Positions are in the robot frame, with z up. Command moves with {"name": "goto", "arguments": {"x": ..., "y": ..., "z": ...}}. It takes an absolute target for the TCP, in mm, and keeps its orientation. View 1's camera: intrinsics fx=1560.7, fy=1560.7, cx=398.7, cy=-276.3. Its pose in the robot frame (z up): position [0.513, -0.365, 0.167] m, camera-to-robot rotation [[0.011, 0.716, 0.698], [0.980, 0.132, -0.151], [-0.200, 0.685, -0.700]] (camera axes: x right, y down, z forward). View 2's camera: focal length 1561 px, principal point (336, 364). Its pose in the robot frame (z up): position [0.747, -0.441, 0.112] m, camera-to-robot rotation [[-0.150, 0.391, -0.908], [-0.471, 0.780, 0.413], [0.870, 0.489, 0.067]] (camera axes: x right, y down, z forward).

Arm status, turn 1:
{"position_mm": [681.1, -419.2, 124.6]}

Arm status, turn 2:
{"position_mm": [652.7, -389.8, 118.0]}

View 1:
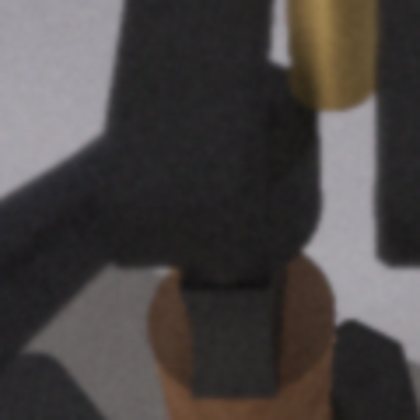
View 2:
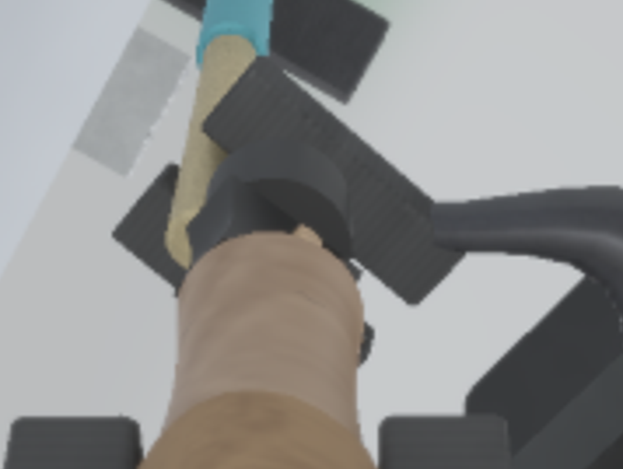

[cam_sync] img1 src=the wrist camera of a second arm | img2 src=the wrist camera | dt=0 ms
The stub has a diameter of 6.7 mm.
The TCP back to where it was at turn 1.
{"name": "goto", "arguments": {"x": 681.1, "y": -419.2, "z": 124.6}}
